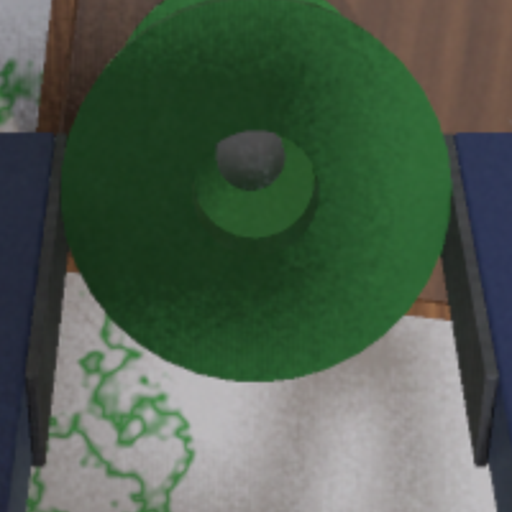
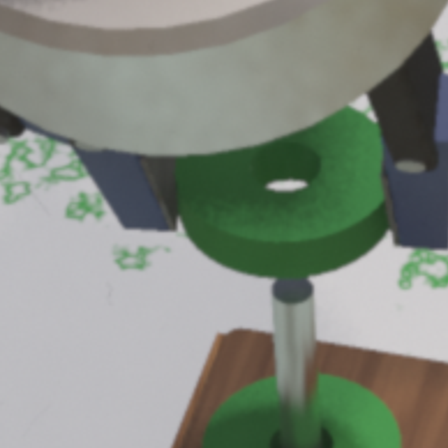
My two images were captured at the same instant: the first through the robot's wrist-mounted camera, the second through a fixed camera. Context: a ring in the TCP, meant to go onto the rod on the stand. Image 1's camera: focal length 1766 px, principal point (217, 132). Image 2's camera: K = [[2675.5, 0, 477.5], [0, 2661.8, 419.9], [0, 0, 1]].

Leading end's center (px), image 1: (254, 178)
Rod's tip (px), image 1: (250, 157)
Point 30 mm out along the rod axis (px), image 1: (256, 201)
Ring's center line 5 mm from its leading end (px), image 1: (255, 186)
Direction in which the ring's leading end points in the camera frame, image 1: [0.00, -0.13, 0.99]
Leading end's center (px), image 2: (288, 204)
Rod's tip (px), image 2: (292, 289)
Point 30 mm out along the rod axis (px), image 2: (285, 165)
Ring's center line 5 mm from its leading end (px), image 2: (286, 183)
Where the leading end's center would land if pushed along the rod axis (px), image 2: (292, 286)
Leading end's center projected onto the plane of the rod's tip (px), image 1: (250, 151)
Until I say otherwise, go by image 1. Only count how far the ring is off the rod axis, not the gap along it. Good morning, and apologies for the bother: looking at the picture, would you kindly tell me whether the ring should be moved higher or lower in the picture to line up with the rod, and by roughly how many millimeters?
Lower, by 0.7 mm
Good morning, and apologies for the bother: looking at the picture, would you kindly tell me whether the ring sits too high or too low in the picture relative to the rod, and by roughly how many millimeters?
Too high, by 0.7 mm
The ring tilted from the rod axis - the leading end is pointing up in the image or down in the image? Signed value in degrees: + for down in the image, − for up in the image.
0
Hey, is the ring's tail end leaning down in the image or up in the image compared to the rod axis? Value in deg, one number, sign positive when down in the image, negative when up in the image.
0
